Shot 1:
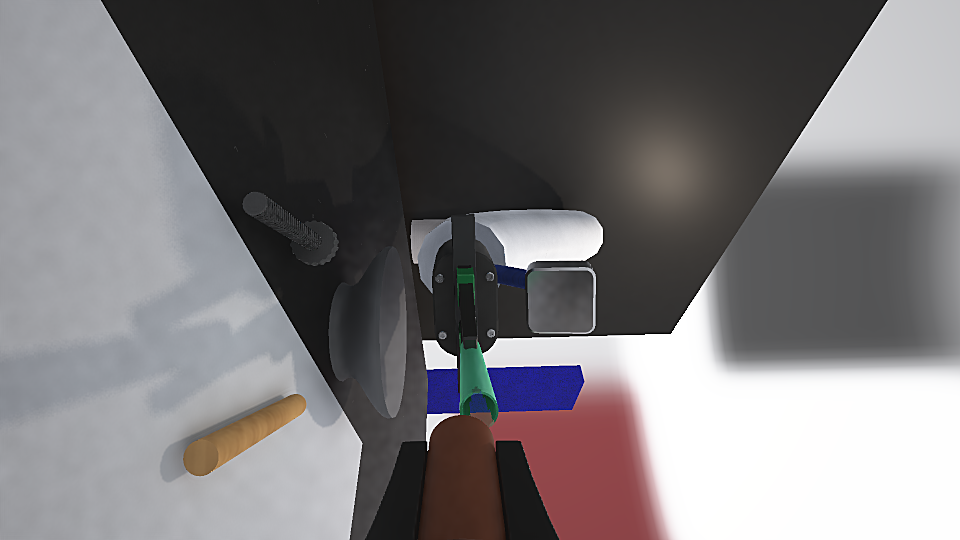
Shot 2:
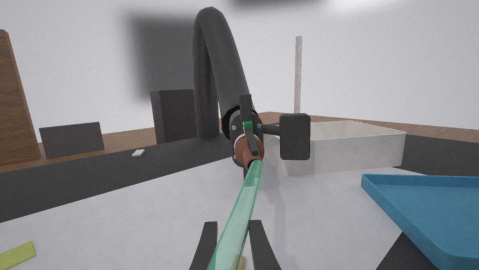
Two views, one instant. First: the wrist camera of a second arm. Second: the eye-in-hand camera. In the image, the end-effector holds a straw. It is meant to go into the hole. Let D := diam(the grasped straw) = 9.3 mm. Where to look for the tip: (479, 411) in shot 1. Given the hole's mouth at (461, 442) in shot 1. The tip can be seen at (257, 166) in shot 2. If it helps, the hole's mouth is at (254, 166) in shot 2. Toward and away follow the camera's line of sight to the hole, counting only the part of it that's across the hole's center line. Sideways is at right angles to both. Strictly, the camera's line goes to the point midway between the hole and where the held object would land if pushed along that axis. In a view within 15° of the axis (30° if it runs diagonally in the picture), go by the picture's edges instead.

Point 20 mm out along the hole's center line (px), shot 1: (461, 393)
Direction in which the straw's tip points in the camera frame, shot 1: [0.01, -0.03, -1.00]
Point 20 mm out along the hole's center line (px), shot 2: (258, 177)
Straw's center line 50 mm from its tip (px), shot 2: (244, 205)
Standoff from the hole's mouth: 10.6 mm
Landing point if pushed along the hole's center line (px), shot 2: (255, 161)
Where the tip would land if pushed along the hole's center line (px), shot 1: (481, 439)

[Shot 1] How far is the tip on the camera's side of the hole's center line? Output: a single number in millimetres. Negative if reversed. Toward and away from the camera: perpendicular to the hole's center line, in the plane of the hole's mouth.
0.6

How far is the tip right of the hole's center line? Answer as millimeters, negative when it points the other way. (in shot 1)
4.2

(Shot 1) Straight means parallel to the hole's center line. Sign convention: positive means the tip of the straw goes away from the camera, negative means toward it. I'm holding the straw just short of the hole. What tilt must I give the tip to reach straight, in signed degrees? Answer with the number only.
15

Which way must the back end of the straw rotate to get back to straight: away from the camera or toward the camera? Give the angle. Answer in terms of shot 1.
Toward the camera, 15°

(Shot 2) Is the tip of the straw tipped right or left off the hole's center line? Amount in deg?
Right, 14°
